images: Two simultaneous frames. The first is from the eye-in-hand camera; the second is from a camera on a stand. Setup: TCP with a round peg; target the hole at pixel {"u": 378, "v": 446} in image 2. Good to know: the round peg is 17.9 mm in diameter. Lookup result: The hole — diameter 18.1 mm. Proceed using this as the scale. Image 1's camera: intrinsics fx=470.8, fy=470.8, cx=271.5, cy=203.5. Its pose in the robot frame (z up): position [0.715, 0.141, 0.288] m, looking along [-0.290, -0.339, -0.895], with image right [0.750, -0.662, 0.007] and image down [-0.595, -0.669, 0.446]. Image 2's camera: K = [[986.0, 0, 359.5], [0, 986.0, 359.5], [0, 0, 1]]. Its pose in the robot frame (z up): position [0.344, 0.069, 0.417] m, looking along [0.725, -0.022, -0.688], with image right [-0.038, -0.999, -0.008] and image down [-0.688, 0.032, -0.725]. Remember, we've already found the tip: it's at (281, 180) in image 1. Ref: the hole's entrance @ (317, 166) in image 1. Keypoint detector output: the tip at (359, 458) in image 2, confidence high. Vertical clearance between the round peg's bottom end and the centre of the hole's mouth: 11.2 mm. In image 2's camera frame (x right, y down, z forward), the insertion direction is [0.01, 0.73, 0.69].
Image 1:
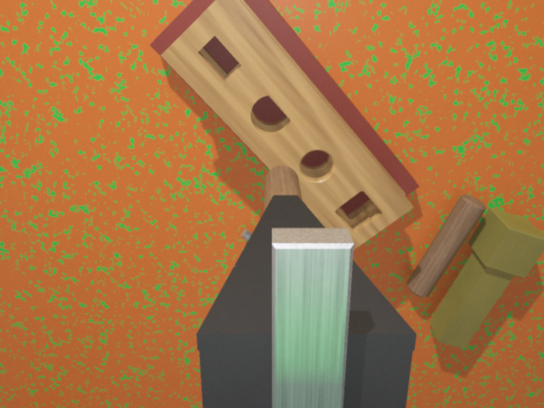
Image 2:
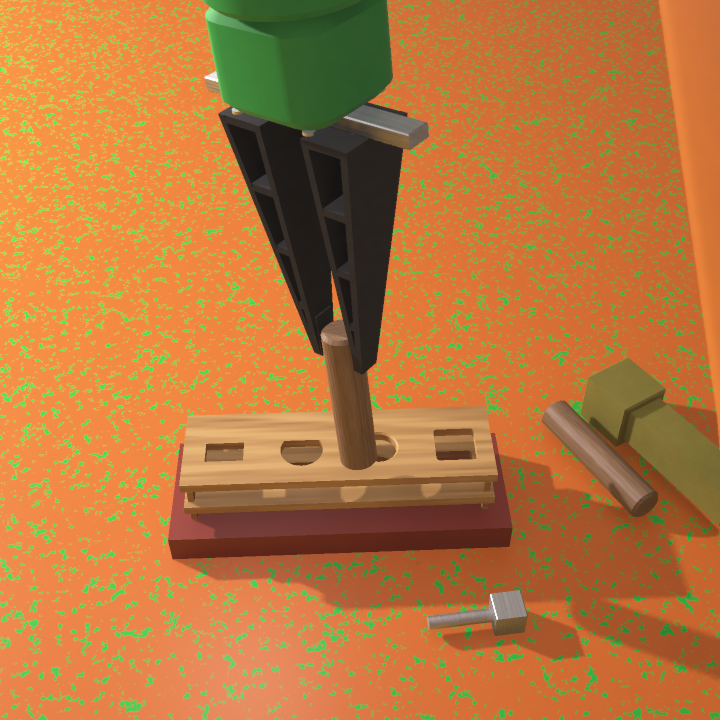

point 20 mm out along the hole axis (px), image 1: (320, 181)
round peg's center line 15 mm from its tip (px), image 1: (282, 189)
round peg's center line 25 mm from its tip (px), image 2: (353, 420)
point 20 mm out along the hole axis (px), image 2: (378, 419)
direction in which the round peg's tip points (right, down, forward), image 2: [0.10, 0.76, 0.64]
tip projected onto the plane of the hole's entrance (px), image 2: (359, 474)
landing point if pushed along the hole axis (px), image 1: (281, 172)

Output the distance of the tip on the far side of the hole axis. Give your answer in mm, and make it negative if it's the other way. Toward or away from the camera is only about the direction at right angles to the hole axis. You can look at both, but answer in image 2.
-17.6

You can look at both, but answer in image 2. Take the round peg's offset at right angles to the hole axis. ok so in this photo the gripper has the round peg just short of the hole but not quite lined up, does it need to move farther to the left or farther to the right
farther to the right

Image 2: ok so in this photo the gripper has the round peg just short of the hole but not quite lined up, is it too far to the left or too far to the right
too far to the left

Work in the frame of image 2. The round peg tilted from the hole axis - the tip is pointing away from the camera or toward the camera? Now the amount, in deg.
toward, 4°

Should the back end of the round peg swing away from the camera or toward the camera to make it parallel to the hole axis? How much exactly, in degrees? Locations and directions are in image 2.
toward, 4°

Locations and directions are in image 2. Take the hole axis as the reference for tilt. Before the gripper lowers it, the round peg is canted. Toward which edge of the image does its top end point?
Left

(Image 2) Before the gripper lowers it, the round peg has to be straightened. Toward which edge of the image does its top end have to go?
Right
